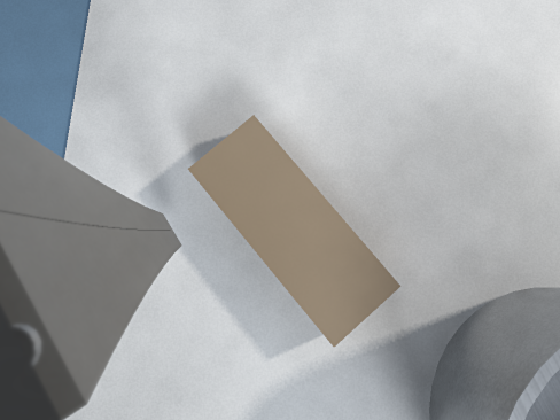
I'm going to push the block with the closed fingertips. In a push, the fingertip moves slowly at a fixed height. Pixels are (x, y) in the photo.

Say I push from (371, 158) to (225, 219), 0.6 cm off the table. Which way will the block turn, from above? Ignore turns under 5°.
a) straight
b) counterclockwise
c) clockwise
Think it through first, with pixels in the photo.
In the photo, it goes mostly left.
The center of mass is at (292, 225).
The push's line passes above the center of mass.
Pushing left, above the center of mass, turns it counterclockwise.
Answer: b
